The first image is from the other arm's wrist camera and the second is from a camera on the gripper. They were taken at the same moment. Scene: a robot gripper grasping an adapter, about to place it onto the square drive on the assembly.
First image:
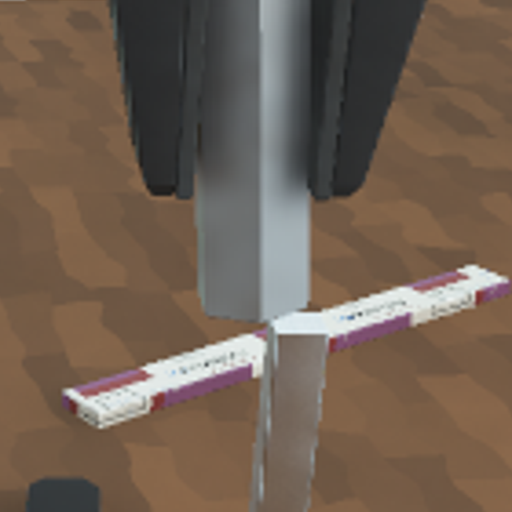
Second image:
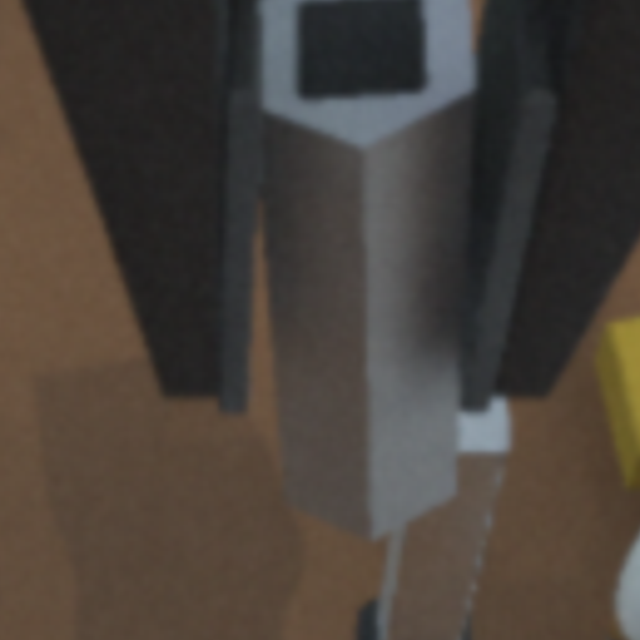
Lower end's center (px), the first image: [252, 302]
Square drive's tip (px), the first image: [298, 323]
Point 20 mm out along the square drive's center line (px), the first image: [316, 162]
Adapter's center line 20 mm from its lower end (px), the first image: [251, 129]
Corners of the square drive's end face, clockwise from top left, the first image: [267, 312], [319, 312], [330, 334], [276, 334]
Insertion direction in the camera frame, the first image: [-0.02, 0.87, 0.49]
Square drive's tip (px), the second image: [462, 412]
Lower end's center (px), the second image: [368, 460]
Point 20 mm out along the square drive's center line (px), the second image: [501, 217]
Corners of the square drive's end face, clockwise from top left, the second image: [416, 374], [504, 374], [509, 450], [419, 450]
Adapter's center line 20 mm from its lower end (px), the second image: [364, 257]
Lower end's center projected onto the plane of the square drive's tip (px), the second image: [361, 514]
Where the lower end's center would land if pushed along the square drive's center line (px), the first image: [247, 353]
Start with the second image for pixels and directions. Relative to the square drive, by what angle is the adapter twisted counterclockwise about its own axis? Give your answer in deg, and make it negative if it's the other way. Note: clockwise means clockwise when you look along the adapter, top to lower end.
0
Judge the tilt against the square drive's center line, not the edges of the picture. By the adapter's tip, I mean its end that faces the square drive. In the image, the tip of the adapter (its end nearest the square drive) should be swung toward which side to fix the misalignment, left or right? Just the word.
left
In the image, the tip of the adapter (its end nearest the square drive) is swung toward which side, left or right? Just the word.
right
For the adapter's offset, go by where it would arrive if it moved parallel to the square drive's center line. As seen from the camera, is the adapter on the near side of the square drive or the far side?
near
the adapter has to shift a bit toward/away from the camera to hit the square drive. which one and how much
away, 10 mm
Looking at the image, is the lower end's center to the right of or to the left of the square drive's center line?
Left
